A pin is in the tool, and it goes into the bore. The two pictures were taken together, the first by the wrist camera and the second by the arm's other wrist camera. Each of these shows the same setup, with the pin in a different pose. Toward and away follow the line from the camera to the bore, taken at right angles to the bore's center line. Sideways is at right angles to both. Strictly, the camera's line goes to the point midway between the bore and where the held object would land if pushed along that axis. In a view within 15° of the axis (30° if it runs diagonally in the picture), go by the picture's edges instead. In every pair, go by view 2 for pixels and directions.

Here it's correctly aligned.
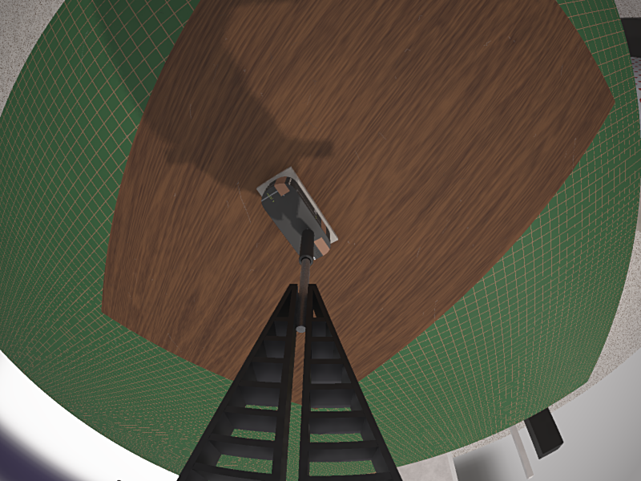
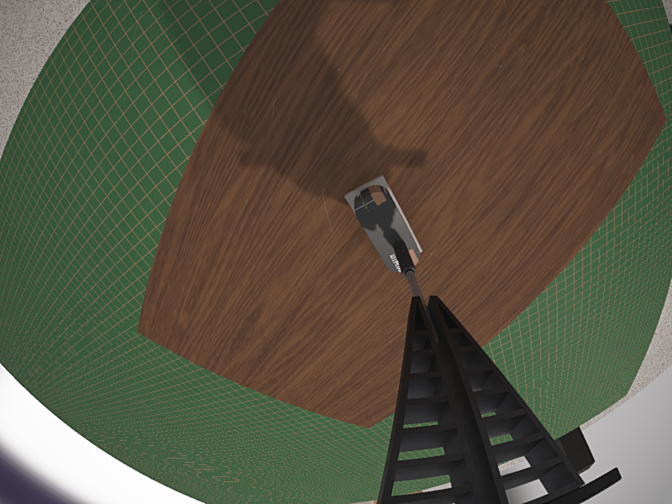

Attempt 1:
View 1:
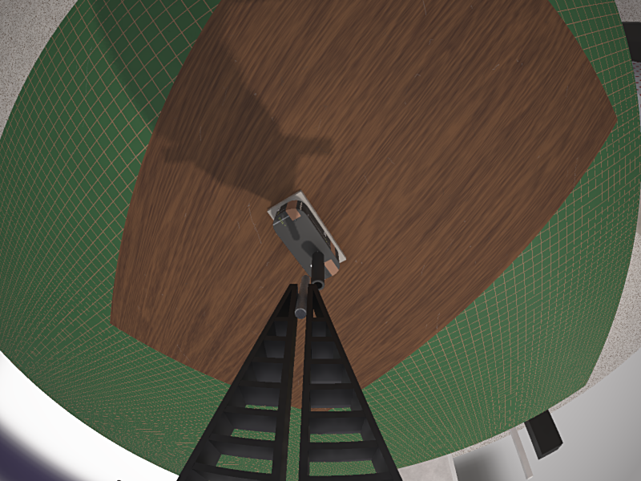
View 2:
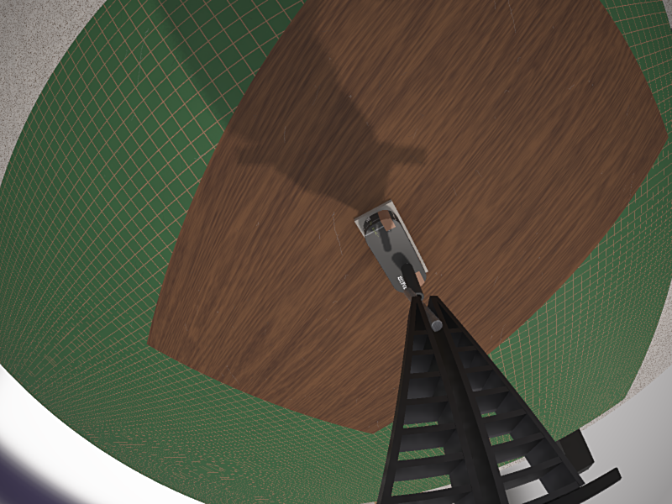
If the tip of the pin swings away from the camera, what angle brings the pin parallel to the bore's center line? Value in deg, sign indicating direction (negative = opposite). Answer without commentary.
-20
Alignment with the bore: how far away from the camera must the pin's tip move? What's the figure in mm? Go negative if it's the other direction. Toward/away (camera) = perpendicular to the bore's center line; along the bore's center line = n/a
+8.9
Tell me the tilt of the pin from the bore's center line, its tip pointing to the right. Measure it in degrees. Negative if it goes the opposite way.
-9
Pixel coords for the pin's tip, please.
(407, 291)
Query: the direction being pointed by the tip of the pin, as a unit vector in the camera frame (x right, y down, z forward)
[-0.01, -0.15, 0.99]

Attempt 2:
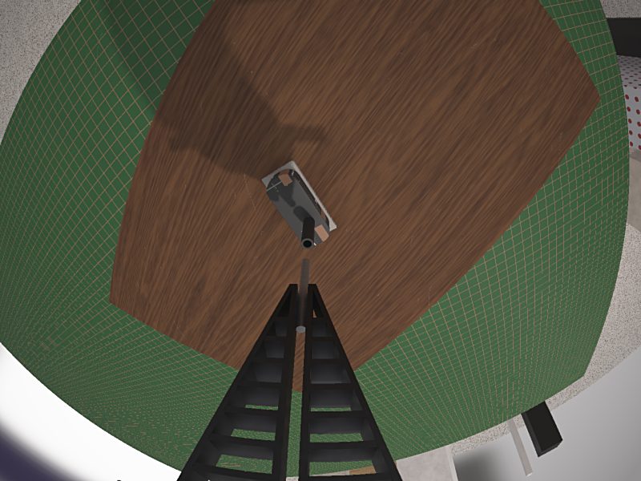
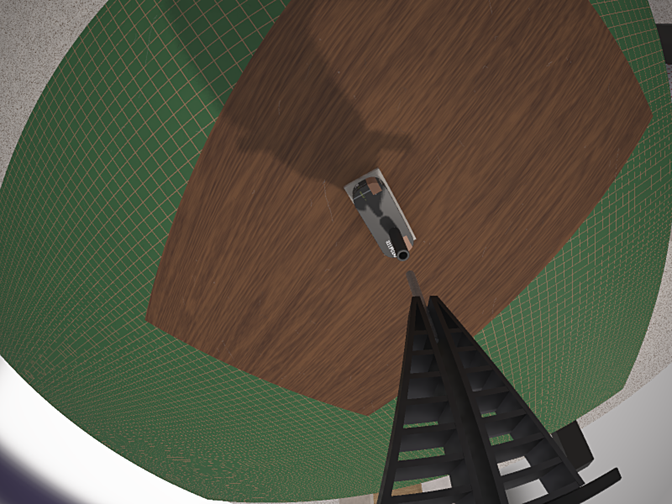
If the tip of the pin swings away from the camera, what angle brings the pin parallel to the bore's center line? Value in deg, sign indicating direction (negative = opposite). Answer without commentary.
0
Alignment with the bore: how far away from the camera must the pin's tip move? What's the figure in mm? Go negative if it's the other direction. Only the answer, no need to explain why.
+0.1
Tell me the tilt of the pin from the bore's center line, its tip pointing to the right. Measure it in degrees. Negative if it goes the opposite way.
0
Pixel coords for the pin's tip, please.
(409, 273)
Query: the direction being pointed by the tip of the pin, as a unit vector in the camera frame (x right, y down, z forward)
[0.00, -0.50, 0.87]
